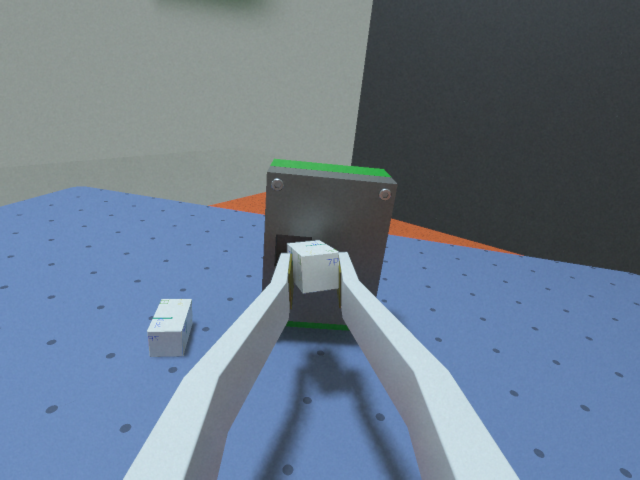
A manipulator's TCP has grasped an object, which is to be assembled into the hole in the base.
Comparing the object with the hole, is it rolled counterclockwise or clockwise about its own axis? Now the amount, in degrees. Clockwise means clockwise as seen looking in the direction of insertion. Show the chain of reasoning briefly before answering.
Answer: Across its tip, its midline runs from [288, 259] to [319, 256]
Matched to the hole, that would run from [288, 257] to [319, 257]
So it's rolled about 6° counterclockwise
So: 6 degrees counterclockwise
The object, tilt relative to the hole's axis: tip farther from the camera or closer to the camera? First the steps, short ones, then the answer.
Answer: Tip at [304, 257]
30 mm back along its center line: [320, 272]
If it were straight, that would be at [302, 287]
The difference has a component of 14.7 px closer to the camera
At about 2.05 px/mm, that's 14.7 / 2.05 = 7.2 mm
Its back end leans asin(7.2 / 30) = 14° that way, so its tip points farther from the camera
So: Farther
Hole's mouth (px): [292, 252]
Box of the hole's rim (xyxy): [274, 234, 312, 269]
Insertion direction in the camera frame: [-0.02, -0.38, 0.92]
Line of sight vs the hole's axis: 25 degrees
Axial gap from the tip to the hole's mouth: 6.0 mm
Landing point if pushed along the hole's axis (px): [304, 252]
